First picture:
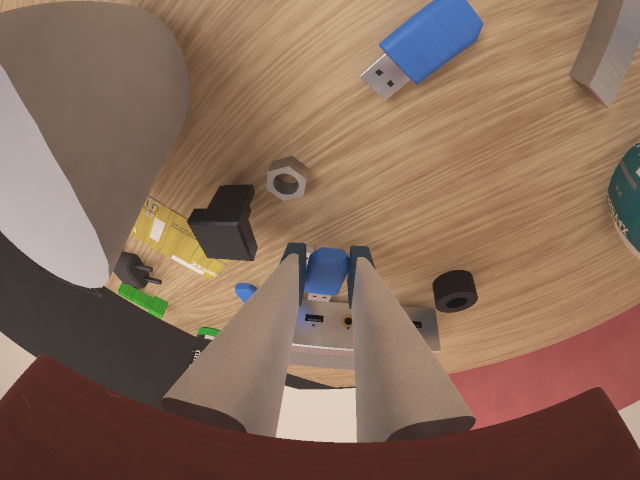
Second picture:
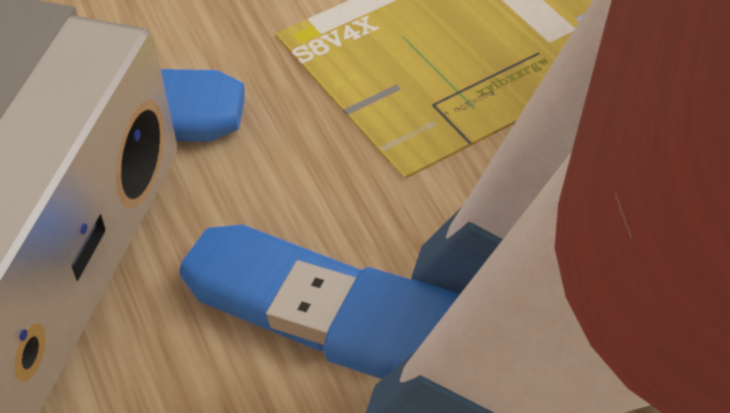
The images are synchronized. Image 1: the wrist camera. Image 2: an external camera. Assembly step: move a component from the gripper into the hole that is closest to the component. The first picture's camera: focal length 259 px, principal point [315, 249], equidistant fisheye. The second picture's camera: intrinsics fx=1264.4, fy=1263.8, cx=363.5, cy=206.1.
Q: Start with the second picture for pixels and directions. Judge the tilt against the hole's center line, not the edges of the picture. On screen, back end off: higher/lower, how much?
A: Lower, 4°
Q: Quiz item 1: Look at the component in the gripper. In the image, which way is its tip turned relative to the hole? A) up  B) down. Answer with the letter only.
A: A
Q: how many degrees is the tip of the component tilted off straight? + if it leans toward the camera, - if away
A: -7°
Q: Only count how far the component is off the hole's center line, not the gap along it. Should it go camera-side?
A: No.
